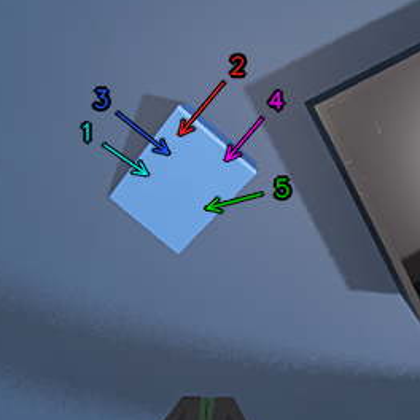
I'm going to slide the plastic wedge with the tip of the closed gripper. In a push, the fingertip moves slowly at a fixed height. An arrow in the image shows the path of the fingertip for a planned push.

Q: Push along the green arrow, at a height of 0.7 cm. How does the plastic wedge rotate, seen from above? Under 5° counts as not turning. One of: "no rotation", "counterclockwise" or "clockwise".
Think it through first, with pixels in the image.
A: The push goes from [261, 193] to [207, 208].
In the image, it goes mostly left.
The center of mass is at [191, 169].
The push's line passes below the center of mass.
Pushing left, below the center of mass, turns it clockwise.
Answer: clockwise
